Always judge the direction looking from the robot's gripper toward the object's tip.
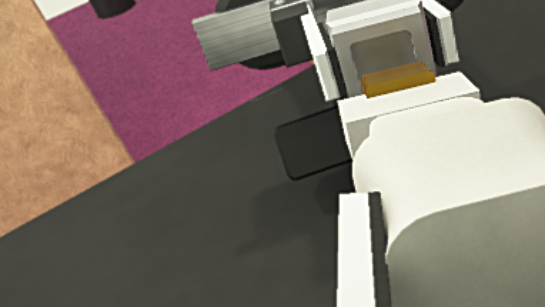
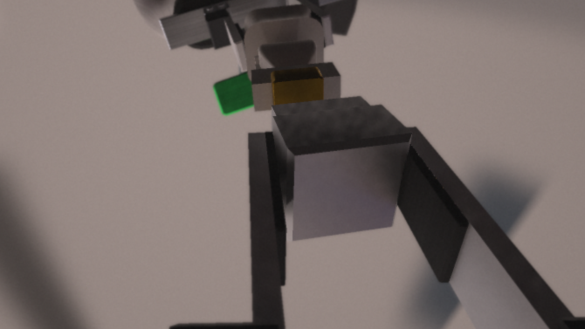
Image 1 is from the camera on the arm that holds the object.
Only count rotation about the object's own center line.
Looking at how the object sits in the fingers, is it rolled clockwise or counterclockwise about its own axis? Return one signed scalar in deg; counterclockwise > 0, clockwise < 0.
8
